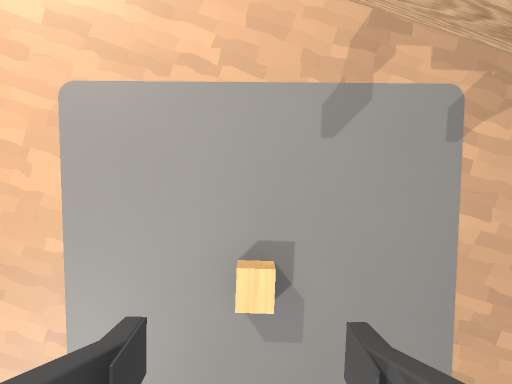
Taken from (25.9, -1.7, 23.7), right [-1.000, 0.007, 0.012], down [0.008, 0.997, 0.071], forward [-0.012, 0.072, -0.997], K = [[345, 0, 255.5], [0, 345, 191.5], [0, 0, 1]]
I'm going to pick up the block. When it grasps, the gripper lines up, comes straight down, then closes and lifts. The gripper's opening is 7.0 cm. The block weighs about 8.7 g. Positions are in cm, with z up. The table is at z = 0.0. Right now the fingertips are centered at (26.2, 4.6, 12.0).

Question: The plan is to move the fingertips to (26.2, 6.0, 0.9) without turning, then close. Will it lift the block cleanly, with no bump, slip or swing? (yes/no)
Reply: yes
